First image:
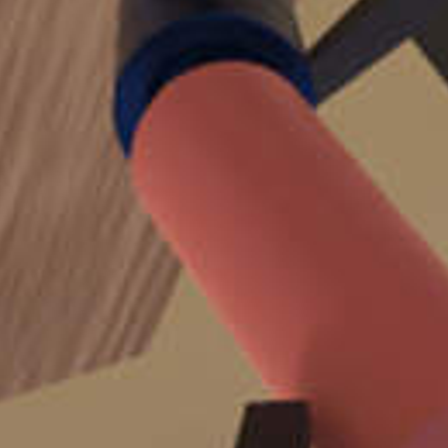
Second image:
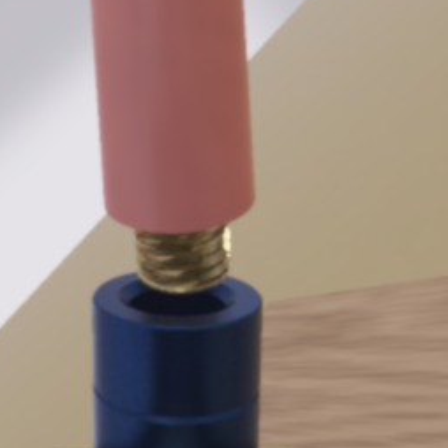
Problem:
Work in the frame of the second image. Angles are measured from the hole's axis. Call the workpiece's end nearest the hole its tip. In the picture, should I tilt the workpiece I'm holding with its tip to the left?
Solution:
Yes
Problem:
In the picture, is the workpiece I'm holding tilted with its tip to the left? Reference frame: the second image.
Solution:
No
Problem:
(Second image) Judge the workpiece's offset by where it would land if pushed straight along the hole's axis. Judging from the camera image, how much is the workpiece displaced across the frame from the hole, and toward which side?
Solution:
1 mm toward the right
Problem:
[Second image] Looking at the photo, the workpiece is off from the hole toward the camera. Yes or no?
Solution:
No
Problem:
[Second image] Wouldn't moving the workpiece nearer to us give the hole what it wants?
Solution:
Yes
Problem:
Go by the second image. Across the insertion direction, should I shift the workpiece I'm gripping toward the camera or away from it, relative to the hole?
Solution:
I should shift it toward the camera.
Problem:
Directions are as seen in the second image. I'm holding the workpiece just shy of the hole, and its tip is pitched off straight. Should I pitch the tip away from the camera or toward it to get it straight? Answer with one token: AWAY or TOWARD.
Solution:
TOWARD
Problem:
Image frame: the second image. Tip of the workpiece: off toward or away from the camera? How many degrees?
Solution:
Away, 12.0°
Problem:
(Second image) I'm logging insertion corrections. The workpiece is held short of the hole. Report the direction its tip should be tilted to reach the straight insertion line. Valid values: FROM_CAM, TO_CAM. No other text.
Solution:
TO_CAM
